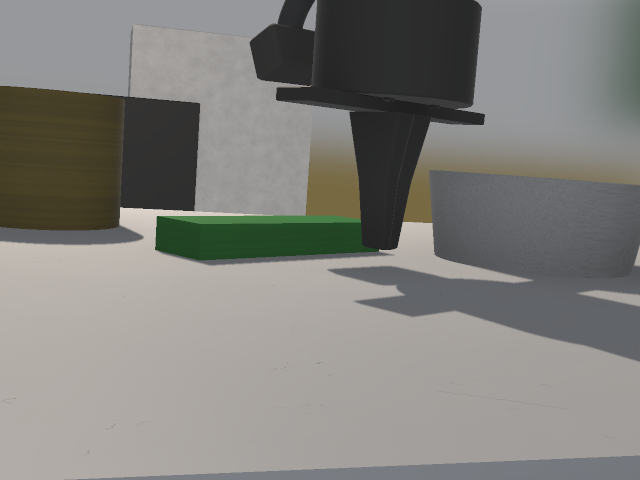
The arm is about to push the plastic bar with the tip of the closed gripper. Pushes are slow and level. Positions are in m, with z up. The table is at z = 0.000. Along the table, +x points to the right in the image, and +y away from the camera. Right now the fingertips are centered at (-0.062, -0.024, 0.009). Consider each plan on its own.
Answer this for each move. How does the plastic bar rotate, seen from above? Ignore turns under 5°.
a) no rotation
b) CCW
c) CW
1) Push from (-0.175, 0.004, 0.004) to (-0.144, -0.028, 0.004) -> b
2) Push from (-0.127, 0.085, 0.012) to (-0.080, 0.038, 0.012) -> c
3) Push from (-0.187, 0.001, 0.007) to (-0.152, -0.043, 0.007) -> b
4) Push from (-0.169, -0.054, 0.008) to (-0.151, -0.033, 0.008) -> a
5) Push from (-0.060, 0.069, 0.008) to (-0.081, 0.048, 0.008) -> a
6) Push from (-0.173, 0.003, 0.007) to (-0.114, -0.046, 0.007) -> b
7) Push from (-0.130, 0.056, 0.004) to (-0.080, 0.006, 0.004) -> c
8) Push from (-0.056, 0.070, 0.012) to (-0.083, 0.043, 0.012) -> a
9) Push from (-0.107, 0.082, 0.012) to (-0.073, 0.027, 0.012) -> c
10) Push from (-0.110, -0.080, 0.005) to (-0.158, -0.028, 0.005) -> c
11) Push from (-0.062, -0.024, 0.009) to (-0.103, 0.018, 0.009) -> b
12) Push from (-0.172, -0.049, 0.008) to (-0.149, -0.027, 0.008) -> a
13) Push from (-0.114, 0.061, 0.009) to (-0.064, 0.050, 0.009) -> c
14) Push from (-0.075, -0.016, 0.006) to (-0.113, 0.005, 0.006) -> a
